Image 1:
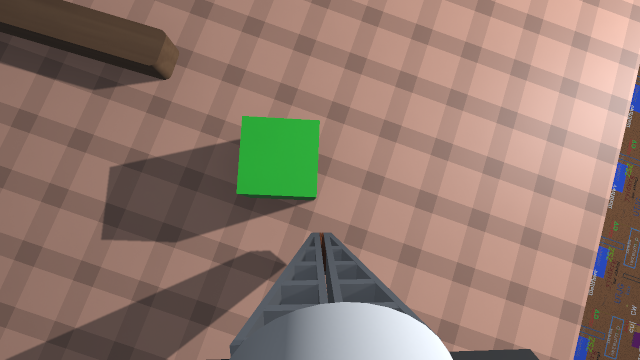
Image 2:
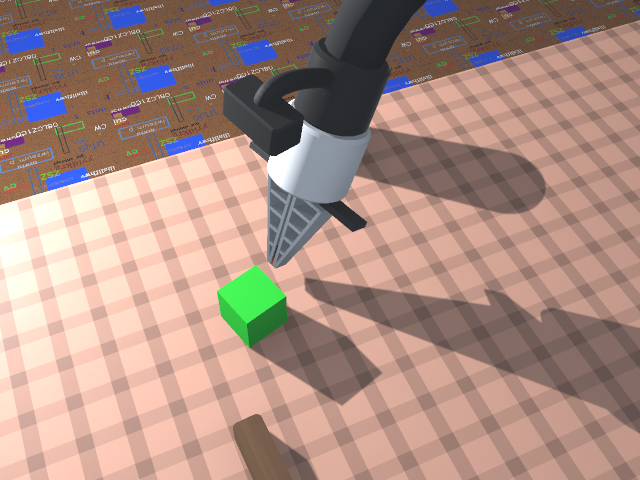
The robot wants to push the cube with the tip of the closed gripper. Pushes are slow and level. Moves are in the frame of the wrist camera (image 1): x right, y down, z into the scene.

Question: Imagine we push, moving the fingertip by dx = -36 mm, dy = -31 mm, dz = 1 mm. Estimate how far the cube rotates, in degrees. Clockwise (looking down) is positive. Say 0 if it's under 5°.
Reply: 22

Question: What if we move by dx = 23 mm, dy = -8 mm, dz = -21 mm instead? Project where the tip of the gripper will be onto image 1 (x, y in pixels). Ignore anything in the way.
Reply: (368, 235)

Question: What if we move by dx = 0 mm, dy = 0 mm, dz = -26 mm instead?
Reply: (321, 253)
